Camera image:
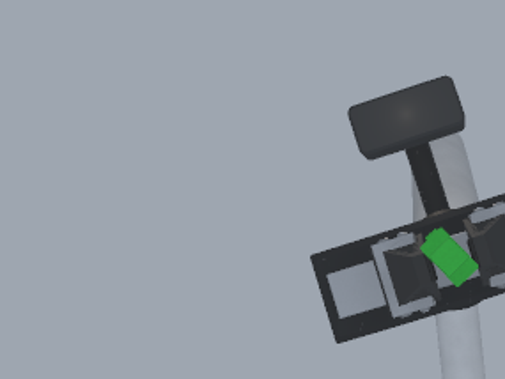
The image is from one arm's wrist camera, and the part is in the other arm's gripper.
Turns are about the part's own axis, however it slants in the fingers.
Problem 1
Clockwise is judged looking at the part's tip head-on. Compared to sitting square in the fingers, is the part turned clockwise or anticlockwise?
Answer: Anticlockwise
